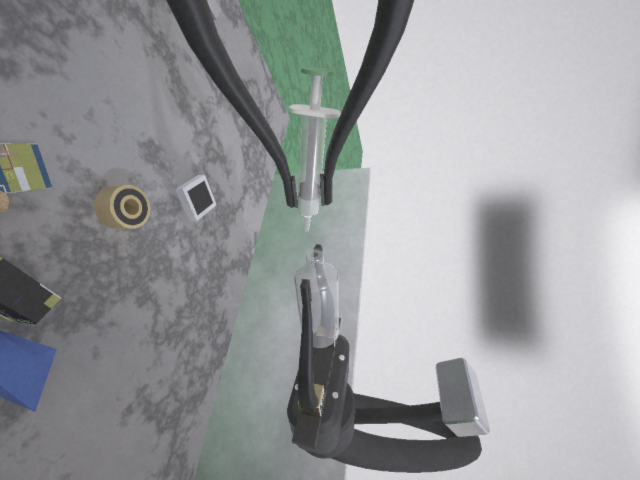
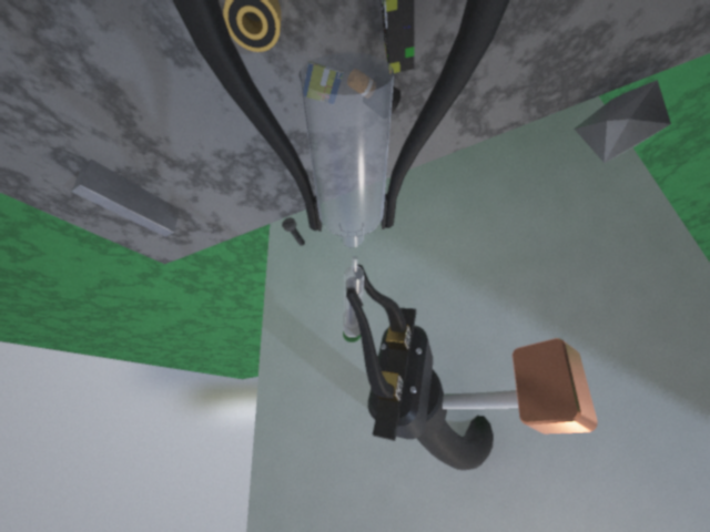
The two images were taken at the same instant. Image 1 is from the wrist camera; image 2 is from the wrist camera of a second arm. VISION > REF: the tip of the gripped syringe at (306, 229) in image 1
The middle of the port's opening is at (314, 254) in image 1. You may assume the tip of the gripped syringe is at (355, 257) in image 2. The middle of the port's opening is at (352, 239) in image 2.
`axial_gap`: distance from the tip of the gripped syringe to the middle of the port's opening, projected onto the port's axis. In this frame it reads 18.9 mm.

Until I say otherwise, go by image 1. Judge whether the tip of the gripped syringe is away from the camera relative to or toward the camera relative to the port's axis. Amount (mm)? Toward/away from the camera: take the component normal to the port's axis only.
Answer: Toward, 0.2 mm
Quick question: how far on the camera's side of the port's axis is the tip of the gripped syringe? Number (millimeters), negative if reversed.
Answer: 0.2
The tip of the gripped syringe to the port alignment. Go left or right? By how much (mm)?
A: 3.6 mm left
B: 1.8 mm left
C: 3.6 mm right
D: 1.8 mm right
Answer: C
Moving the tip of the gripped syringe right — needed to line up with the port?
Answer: Yes
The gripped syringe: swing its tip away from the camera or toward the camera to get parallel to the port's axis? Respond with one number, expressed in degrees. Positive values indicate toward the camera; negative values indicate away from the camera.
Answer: -0.6
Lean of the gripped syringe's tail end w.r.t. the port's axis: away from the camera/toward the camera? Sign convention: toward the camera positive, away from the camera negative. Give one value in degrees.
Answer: -0.6
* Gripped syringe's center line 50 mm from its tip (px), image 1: (312, 139)
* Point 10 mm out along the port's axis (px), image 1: (313, 241)
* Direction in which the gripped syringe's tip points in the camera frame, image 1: [-0.09, 0.81, 0.59]
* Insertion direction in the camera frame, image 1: [0.04, 0.80, 0.60]
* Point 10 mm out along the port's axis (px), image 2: (352, 252)
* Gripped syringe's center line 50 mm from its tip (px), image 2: (352, 311)
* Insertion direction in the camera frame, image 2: [-0.02, -0.59, -0.80]
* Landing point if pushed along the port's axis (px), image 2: (354, 234)
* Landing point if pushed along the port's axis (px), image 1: (308, 255)
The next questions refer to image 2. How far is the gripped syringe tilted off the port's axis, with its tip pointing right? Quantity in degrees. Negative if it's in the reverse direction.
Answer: 2.7
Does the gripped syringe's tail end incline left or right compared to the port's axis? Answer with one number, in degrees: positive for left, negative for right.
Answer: 2.7
